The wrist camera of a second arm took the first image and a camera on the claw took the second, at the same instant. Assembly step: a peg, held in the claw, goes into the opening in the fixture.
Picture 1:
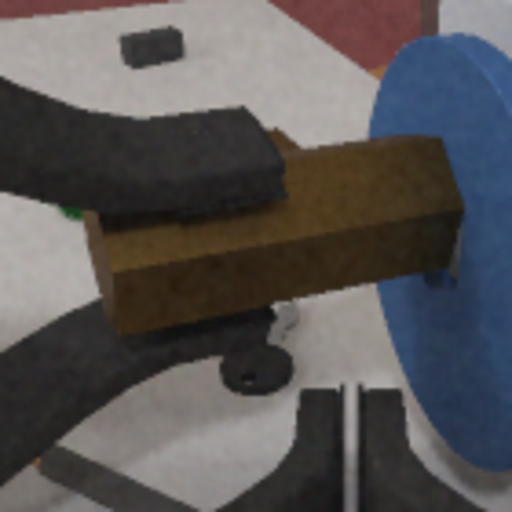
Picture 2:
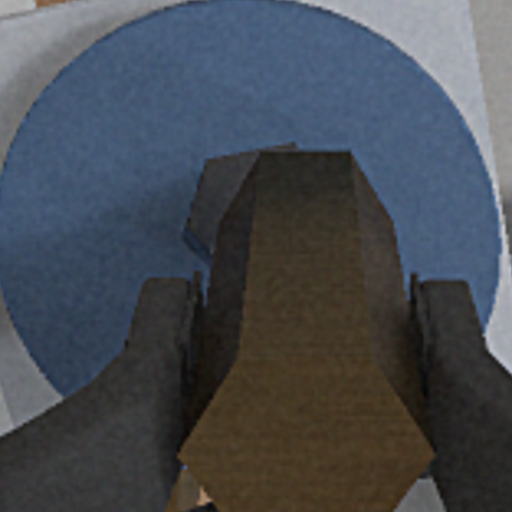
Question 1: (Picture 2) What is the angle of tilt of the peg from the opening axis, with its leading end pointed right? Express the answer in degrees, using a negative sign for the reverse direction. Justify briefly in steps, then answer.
Leading end at (306,222)
50 mm back along its center line: (306,408)
If it were straight, that would be at (283,381)
The difference has a component of 27.8 px right
At about 9.16 px/mm, that's 27.8 / 9.16 = 3.0 mm
Its rear end leans asin(3.0 / 50) = 3° that way, so its leading end points left
Answer: -3
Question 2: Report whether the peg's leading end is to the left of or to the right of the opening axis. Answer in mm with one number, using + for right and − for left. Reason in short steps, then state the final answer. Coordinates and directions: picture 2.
Leading end at (306,222), opening at (266,223)
Gap along the axis ≈ 1.5 mm
Pushed straight in, it lands at (306,219)
Its miss has a component of 38.3 px right
Scale that way ≈ 6.51 px/mm
Offset = 38.3 / 6.51 = 5.9 mm
Answer: +5.9
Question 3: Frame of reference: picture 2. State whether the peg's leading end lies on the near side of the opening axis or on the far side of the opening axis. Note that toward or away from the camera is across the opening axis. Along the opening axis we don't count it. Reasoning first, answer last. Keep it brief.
Picture 2: leading end at (306,222), opening at (266,223)
Picture 1: leading end at (426,199), opening at (431,227)
Let g be the gap along the axis, d the offset away from picture 2's camera, and s the offset to the right in picture 2
s ≈ 5.9 mm
In picture 2 it looks -1.6 mm out along the axis: 0.35 g + 0.93 d - 0.05 s = -1.6
In picture 1 it looks 0.0 mm out along the axis: 0.92 g - 0.23 d - 0.31 s = 0.0
Solving: g = 1.5 mm, d = -2.0 mm
Answer: near side
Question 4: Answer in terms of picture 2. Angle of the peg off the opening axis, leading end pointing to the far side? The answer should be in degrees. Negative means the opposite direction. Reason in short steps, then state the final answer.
Leading end at (306,222)
50 mm back along its center line: (306,408)
If it were straight, that would be at (283,381)
The difference has a component of 23.6 px to the far side
At about 8.18 px/mm, that's 23.6 / 8.18 = 2.9 mm
Its rear end leans asin(2.9 / 50) = 3° that way, so its leading end points to the near side
Answer: -3
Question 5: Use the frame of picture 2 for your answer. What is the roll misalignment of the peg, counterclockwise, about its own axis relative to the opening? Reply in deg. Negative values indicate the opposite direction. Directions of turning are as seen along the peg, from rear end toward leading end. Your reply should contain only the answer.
-11
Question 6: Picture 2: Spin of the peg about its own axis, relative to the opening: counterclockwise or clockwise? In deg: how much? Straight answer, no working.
11 degrees clockwise
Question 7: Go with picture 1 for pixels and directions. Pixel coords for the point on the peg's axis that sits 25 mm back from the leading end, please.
(297,222)
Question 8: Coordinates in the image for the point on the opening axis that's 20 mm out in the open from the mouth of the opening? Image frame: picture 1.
(329,245)
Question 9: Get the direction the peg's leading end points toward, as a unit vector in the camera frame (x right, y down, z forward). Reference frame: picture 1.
[0.91, -0.21, 0.36]
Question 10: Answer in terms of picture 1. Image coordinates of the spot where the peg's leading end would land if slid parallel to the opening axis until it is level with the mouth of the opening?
(434,198)
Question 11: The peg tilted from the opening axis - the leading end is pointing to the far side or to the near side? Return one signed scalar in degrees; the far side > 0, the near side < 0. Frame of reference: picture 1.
+5
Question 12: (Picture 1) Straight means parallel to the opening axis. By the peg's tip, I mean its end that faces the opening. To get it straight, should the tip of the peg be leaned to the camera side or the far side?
Lean it 5° to the camera side.
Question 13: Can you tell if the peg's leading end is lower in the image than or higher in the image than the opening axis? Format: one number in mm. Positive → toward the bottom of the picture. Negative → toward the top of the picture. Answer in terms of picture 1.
-5.1
